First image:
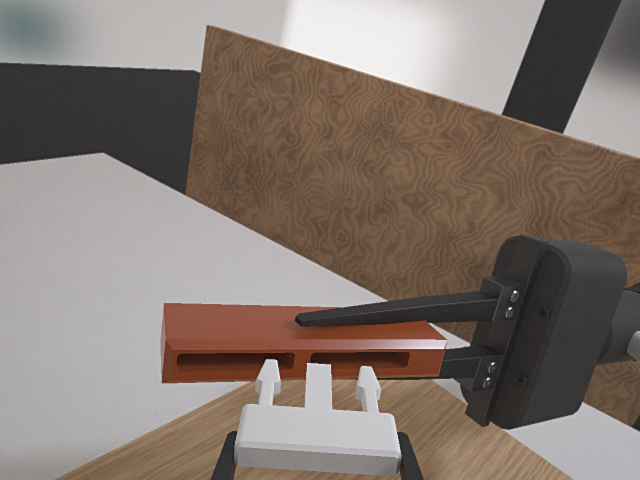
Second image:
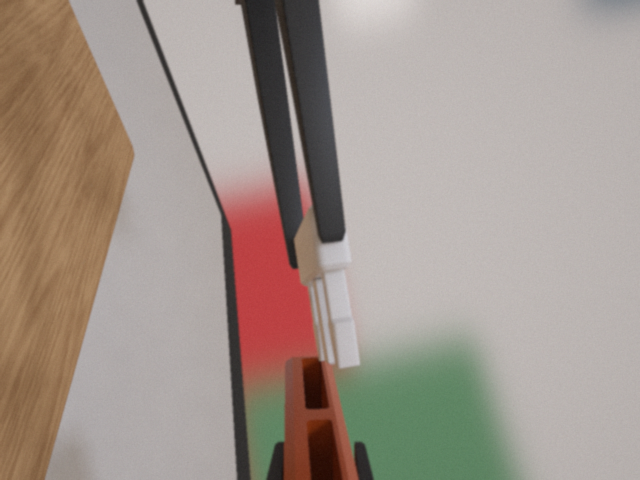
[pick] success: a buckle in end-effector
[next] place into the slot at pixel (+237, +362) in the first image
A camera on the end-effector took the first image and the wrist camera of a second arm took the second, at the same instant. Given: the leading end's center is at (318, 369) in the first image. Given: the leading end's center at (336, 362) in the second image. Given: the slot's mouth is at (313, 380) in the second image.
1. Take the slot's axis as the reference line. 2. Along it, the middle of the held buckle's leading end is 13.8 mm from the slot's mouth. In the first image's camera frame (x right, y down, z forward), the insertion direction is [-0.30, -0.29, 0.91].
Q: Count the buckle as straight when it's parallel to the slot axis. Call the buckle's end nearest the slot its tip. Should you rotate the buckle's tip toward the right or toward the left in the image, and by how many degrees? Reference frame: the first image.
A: Toward the left, 18°
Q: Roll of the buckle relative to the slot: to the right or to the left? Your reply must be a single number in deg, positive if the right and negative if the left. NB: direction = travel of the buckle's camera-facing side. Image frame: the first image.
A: -5
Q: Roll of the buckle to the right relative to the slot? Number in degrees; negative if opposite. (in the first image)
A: -5
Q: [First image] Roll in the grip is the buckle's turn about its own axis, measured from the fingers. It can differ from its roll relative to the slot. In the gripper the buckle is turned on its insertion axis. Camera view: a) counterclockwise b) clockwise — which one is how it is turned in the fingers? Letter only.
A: b
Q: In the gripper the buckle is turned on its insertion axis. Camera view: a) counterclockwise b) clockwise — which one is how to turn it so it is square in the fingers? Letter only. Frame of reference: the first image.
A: a
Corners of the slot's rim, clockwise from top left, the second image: (301, 358), (320, 357), (329, 408), (305, 409)
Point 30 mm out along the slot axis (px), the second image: (312, 281)
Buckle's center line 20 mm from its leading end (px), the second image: (324, 283)
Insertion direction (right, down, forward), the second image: [0.02, 0.99, 0.12]
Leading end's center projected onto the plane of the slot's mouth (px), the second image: (337, 414)
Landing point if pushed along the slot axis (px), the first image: (306, 348)
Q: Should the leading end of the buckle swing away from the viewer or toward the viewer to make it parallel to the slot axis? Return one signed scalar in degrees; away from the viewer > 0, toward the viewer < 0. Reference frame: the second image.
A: 16
